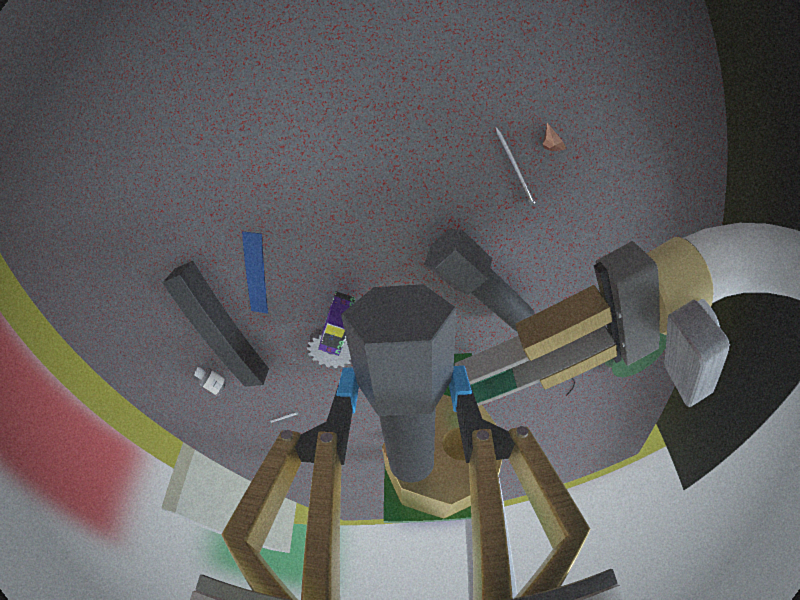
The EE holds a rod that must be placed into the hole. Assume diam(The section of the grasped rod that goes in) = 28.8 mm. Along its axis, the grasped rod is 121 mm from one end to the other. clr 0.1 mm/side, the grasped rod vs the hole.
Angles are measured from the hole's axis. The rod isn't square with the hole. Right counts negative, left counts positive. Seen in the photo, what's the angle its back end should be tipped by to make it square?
-4.3°
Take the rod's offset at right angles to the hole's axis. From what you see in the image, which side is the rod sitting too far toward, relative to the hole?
The left
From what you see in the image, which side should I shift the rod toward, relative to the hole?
The right
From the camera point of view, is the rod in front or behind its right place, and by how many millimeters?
In front, 33.4 mm
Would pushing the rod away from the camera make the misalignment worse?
No
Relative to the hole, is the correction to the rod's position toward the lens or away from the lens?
Away from the lens
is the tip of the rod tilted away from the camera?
no
